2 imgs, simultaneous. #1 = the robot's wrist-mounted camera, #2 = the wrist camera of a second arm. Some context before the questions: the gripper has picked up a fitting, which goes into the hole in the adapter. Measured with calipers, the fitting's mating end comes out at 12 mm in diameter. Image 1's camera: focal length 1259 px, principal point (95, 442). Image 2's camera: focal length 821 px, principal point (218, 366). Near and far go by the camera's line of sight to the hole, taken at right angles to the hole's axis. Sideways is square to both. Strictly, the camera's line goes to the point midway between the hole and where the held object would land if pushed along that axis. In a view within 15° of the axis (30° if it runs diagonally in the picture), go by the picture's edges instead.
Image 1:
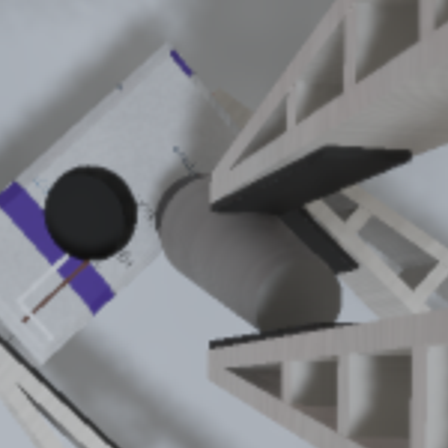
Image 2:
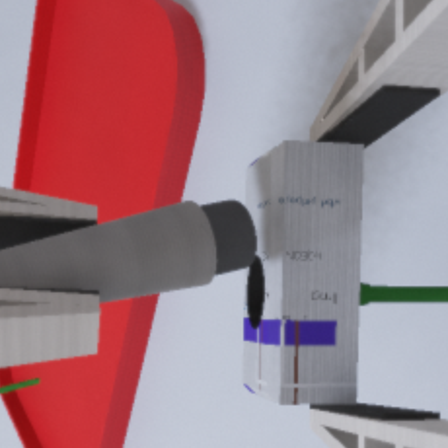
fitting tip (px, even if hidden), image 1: (195, 215)
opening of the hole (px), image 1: (91, 213)
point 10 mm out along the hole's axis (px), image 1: (106, 204)
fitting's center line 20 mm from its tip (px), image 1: (236, 250)
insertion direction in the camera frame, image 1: [-0.22, -0.05, 0.97]
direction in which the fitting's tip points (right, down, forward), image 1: [-0.19, -0.38, 0.91]
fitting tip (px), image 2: (240, 233)
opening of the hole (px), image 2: (255, 292)
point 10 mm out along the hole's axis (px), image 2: (202, 291)
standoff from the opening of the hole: 5 mm
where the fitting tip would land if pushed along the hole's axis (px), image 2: (270, 234)
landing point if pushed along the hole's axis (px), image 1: (184, 220)
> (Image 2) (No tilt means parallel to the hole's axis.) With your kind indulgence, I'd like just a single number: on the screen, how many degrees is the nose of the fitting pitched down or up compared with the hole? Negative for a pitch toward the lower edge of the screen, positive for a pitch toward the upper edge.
+13°
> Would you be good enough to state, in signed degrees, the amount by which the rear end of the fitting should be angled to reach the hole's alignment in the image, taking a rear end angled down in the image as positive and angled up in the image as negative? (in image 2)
-13°
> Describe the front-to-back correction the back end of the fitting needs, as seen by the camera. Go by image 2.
Leaning away from the camera
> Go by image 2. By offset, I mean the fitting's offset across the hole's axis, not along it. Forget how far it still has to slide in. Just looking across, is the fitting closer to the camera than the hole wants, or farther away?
closer
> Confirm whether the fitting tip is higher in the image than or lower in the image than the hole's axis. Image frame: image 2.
higher
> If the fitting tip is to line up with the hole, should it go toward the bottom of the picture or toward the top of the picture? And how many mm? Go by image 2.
down, 10 mm
